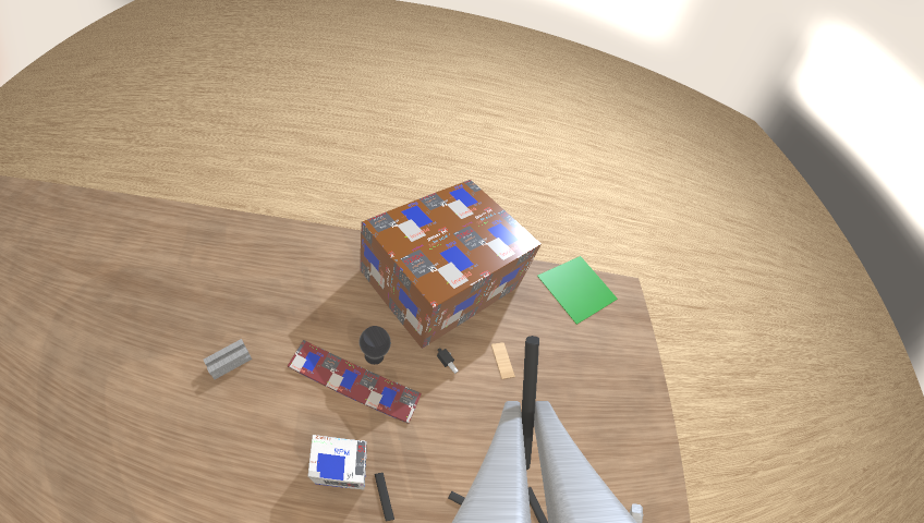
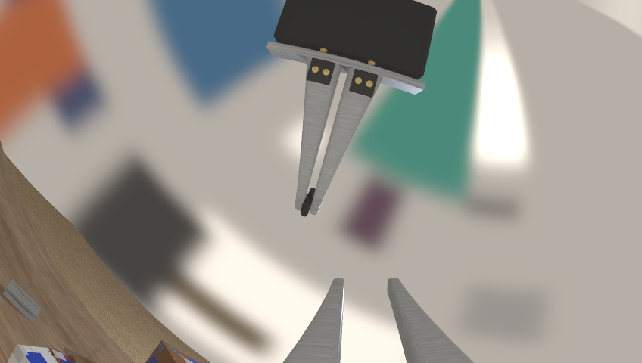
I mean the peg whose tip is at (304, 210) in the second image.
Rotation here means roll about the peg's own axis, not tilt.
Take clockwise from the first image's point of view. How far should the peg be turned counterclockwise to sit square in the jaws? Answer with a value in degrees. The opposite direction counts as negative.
7
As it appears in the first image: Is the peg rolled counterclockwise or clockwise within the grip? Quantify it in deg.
7° clockwise
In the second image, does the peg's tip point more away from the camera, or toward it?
toward
